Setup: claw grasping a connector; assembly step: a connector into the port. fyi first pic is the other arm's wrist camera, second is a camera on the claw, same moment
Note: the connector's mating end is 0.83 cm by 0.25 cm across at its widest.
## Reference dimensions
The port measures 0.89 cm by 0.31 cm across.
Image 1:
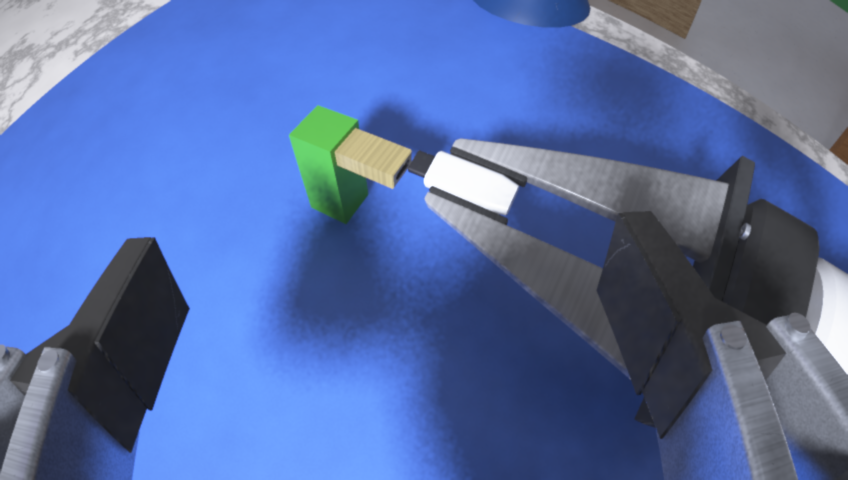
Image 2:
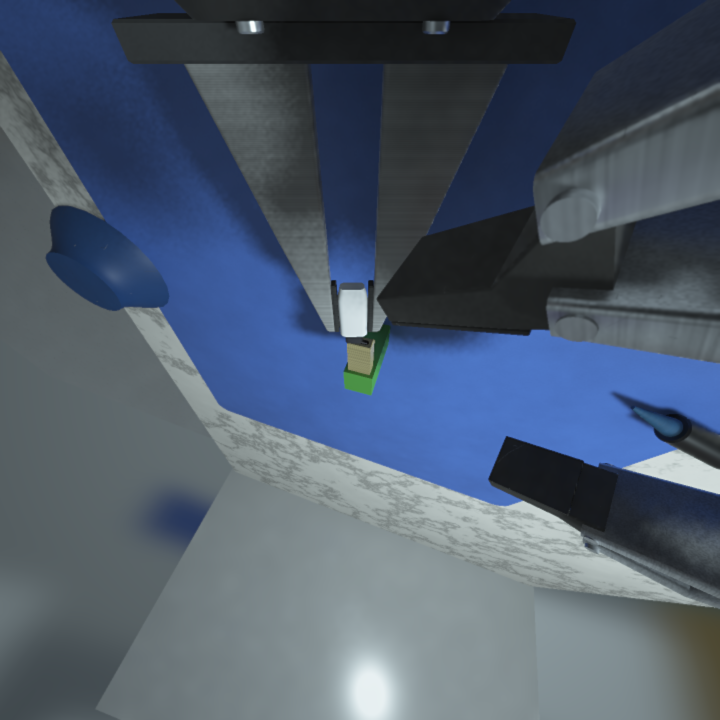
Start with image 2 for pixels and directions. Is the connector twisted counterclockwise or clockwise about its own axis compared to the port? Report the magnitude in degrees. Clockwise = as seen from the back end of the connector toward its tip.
17.3° counterclockwise

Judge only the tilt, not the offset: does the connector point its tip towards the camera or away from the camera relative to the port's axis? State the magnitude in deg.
1.6° away

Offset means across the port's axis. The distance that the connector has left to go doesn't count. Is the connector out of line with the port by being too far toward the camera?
Yes
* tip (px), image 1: (413, 160)
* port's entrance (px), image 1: (402, 169)
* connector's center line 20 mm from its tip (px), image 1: (469, 182)
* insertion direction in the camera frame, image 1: [-0.88, -0.41, 0.24]
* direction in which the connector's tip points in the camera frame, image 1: [-0.88, -0.39, 0.27]
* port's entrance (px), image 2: (360, 341)
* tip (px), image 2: (354, 341)
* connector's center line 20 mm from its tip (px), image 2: (353, 312)
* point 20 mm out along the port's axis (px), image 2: (360, 312)
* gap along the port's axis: 2.7 mm
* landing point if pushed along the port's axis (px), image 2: (354, 345)
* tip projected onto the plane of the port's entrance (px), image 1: (406, 157)

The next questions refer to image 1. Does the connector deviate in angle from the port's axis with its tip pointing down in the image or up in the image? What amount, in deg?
0.9° down
